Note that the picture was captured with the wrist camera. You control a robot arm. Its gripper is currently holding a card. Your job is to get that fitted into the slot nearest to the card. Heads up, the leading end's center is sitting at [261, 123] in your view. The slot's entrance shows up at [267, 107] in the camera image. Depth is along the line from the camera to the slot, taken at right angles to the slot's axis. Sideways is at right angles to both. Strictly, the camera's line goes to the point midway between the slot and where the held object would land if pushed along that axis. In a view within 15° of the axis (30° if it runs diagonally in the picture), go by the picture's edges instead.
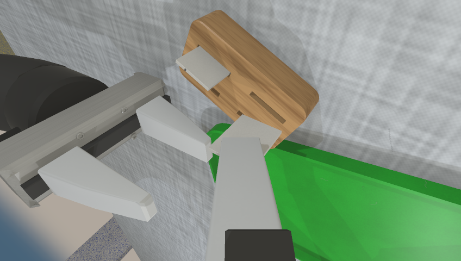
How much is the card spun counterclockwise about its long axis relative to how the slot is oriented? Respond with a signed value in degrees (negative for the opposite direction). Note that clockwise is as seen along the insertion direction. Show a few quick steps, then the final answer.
Across its leading end, its midline runs from [242, 115] to [281, 132]
Matched to the slot, that would run from [244, 109] to [278, 138]
So it's rolled about 25° counterclockwise
So: 25
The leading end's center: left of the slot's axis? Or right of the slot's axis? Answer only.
right
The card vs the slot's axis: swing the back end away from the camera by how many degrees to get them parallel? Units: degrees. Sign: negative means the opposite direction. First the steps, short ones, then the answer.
Leading end at [261, 123]
10 mm back along its center line: [252, 133]
If it were straight, that would be at [252, 134]
The difference has a component of 0.6 px closer to the camera
At about 1.23 px/mm, that's 0.6 / 1.23 = 0.5 mm
Its back end leans asin(0.5 / 10) = 3° that way, so its leading end points farther from the camera
So: 3
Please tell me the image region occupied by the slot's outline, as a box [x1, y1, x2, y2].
[248, 91, 285, 124]
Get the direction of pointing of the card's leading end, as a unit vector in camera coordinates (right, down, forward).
[0.54, -0.54, 0.64]
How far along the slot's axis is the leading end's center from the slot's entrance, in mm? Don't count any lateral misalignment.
12.1 mm
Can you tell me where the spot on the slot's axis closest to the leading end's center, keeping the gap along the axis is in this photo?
[256, 119]
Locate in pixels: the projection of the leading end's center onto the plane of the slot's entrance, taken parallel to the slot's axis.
[271, 111]
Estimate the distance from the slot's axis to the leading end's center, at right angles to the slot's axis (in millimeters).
3.6
